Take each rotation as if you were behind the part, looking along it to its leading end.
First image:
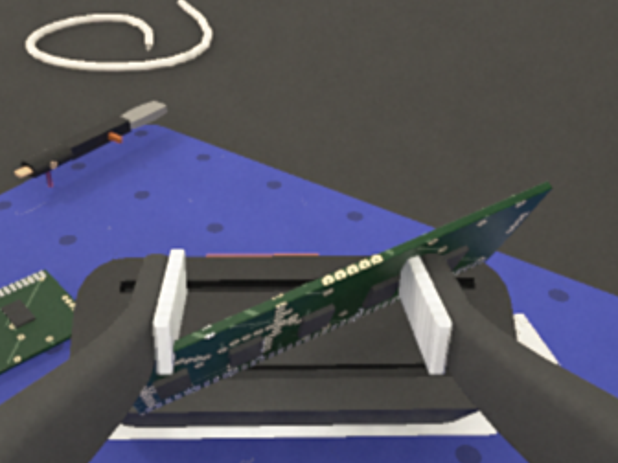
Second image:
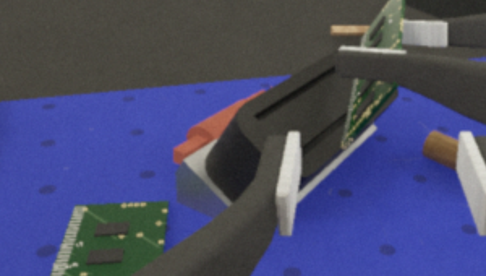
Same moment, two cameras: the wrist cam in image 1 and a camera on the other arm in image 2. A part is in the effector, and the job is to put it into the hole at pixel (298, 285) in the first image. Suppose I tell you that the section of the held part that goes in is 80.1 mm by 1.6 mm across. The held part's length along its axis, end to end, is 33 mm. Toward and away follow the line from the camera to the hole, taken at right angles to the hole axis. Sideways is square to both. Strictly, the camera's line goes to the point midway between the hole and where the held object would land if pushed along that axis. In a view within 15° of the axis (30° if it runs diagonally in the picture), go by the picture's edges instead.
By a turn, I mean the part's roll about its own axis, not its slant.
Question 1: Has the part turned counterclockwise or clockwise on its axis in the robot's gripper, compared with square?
Counterclockwise
